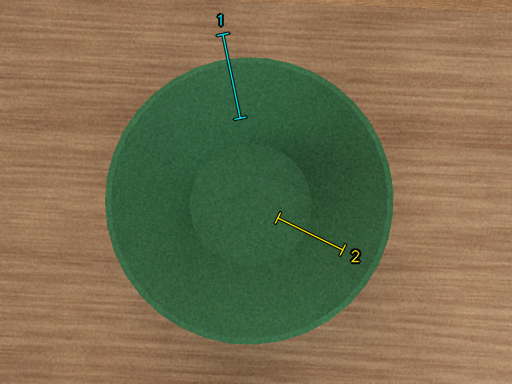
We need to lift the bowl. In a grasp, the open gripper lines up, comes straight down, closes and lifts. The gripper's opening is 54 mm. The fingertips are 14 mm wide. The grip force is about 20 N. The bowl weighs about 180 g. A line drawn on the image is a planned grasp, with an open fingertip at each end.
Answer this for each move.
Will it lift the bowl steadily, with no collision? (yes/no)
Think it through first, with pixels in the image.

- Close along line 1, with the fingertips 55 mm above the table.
Open fingertips: (222, 34) and (240, 118)
Way in: clear.
The fingers overlap it by 5 mm from their tips.
Width at the pads: 8 mm
Once gripped, the pads press on it about 20° from head-on.
Weight: about 180 g
Center of mass: (250, 201), 81 mm horizontally from the middle of where it's gripped
That's more twist than the pads can resist.
Answer: no
